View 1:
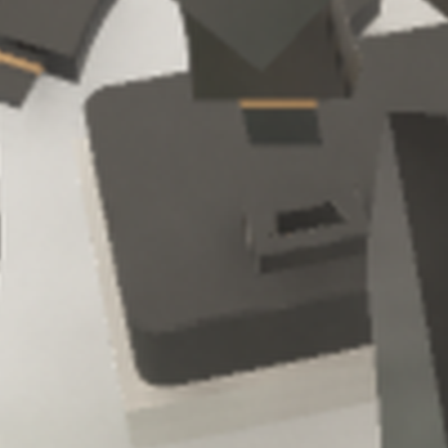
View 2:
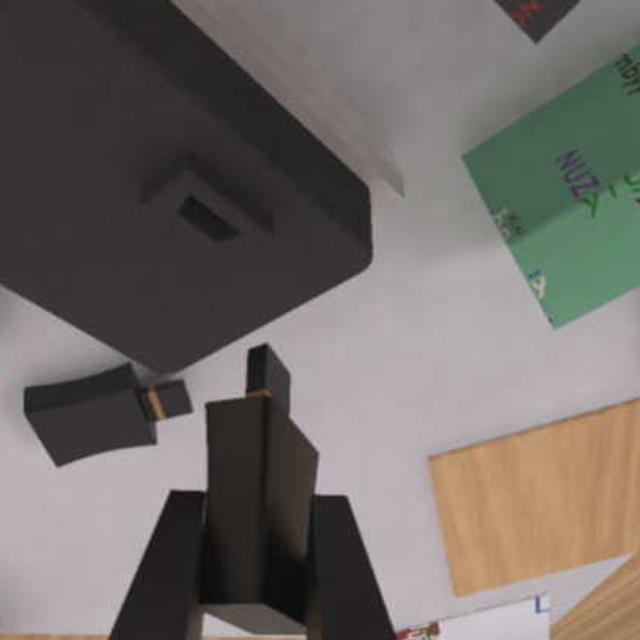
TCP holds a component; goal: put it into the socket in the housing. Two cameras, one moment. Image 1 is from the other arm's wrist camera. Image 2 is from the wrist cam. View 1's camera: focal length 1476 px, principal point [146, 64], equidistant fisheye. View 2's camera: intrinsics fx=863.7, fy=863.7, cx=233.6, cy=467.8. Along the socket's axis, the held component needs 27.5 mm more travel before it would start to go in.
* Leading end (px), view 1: [288, 138]
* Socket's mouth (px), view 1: [306, 218]
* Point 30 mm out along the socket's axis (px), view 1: [302, 71]
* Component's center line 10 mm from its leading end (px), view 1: [276, 80]
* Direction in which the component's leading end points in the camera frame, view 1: [0.21, 0.78, 0.59]
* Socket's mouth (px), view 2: [207, 222]
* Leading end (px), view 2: [268, 359]
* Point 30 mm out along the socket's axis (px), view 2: [194, 386]
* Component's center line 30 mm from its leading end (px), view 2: [260, 578]
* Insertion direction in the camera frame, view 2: [0.04, -0.88, 0.46]
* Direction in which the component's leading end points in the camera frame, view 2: [0.05, -0.94, 0.33]
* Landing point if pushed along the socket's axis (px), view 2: [273, 207]
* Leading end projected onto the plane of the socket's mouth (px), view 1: [293, 271]

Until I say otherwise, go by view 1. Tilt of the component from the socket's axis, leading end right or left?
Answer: Right

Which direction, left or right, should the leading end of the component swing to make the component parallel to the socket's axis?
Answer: Left

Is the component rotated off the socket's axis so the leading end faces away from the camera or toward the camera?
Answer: Toward

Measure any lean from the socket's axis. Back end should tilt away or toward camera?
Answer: toward

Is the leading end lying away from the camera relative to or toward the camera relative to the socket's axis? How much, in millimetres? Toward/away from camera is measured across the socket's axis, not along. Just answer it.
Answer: Toward, 10.4 mm

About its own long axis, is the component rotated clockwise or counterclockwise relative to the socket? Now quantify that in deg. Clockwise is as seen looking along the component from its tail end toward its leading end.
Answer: Clockwise, 23°
